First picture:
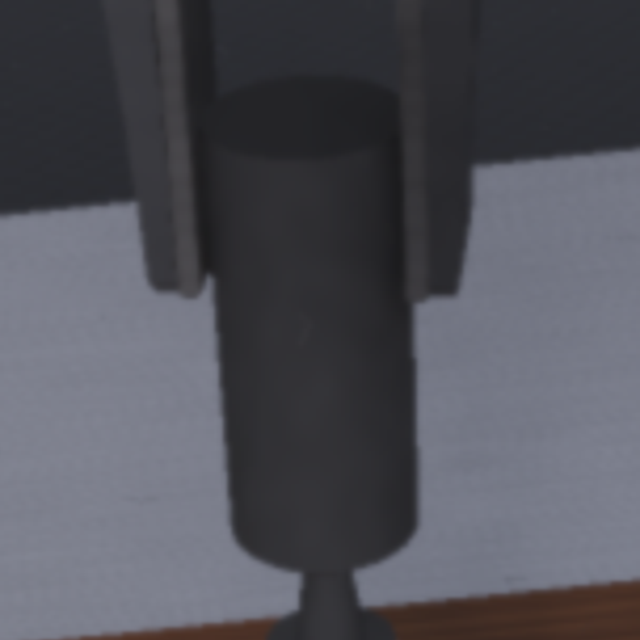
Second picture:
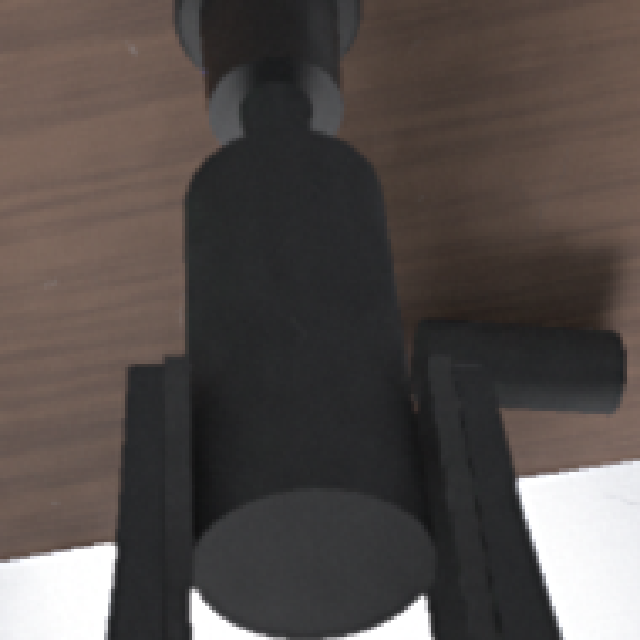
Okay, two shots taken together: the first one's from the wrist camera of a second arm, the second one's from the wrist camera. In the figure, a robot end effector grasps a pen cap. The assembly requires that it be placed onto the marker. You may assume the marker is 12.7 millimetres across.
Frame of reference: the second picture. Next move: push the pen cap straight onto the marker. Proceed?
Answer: Yes. It's lined up and straight, so push it straight on.
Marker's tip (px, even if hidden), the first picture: (326, 551)
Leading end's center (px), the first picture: (325, 523)
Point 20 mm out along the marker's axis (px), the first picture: (316, 344)
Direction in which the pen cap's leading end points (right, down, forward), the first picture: [0.05, 0.83, 0.56]
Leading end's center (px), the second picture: (283, 204)
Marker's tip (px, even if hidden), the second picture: (281, 181)
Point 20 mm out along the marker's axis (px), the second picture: (295, 356)
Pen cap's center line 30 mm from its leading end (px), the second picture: (306, 491)
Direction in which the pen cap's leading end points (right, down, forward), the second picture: [0.00, -0.68, 0.73]
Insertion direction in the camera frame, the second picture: [0.00, -0.68, 0.73]
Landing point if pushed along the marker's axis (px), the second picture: (281, 181)
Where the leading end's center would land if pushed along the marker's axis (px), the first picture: (326, 551)
